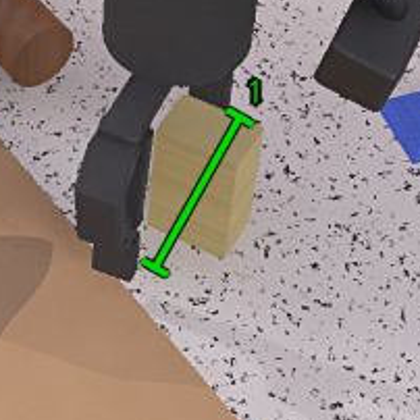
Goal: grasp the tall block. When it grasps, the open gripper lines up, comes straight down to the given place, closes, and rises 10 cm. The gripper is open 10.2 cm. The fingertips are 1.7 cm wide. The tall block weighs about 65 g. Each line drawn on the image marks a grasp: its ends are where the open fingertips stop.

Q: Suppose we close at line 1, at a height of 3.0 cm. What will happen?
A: It's held firmly, and lifts cleanly.
